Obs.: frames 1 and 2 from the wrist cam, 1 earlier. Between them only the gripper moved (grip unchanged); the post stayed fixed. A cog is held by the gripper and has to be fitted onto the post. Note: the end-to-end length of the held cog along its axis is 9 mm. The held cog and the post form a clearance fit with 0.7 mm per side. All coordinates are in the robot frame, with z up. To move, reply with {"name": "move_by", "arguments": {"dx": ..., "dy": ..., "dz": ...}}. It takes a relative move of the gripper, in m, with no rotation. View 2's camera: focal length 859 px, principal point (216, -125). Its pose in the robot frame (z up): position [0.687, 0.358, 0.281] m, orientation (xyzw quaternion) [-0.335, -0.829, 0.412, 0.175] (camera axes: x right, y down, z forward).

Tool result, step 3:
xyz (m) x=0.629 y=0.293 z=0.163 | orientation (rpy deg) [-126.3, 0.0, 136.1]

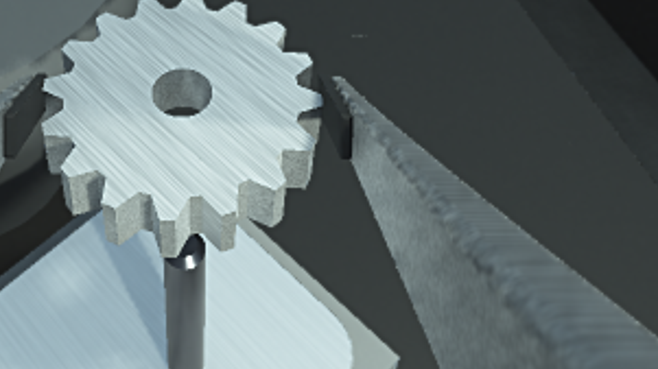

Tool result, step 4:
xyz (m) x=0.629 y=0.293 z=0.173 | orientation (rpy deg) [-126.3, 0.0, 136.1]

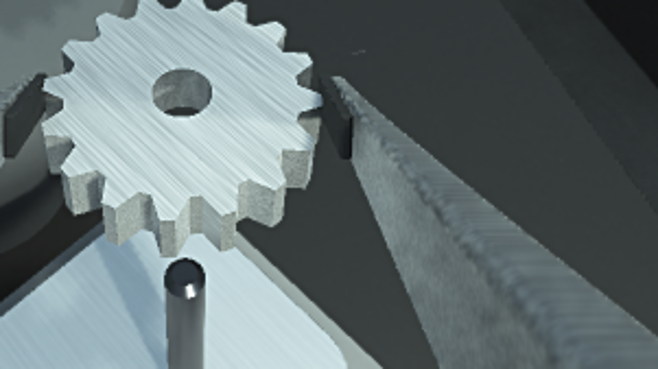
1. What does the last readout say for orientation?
[-126.3, 0.0, 136.1]
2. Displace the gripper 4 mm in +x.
{"name": "move_by", "arguments": {"dx": 0.004, "dy": 0.000, "dz": 0.000}}
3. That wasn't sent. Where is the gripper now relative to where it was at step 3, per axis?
x=0.000 y=0.000 z=0.010
